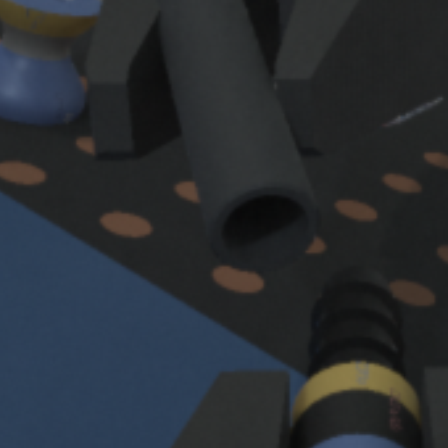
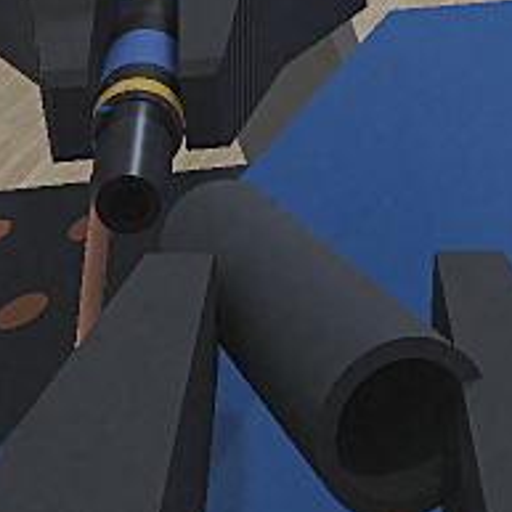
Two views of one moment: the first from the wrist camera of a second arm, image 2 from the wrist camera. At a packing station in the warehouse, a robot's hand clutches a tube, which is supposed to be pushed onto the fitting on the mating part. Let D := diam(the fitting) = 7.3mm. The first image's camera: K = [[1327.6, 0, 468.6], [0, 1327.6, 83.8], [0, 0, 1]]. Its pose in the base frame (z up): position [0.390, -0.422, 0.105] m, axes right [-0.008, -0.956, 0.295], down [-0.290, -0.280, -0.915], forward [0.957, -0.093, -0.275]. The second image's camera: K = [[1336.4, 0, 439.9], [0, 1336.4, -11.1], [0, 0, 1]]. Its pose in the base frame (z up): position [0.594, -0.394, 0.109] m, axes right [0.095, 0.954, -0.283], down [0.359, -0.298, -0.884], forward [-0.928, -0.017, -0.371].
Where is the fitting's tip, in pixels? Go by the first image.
(356, 297)
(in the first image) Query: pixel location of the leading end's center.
(265, 230)
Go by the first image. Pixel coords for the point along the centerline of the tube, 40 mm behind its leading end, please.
(200, 13)
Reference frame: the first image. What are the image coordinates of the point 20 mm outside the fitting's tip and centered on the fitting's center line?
(356, 190)
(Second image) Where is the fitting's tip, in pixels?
(128, 204)
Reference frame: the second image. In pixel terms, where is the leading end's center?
(221, 239)
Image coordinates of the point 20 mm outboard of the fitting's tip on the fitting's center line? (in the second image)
(113, 323)
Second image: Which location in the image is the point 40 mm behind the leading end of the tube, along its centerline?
(398, 422)
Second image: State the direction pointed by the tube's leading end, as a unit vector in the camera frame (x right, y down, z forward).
[-0.39, -0.07, 0.92]
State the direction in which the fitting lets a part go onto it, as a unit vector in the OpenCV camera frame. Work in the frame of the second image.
[-0.17, -0.28, 0.94]
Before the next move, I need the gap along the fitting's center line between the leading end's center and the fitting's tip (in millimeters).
10.2 mm
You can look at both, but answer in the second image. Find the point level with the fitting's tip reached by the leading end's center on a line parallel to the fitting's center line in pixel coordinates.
(219, 186)
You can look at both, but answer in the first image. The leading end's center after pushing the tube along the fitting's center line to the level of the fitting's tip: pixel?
(257, 288)
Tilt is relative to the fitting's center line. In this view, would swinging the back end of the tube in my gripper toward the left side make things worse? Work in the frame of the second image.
No
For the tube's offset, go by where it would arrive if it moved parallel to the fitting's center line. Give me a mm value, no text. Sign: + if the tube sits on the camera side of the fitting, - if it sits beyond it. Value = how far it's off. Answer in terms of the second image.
1.9
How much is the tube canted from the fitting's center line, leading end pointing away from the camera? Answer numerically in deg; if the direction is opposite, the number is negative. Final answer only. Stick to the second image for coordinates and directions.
13
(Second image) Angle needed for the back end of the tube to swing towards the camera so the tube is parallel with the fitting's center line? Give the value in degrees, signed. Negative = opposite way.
-13
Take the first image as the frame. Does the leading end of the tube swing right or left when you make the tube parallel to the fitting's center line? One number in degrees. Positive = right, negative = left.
-15
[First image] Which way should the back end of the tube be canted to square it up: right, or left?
It should be canted right.
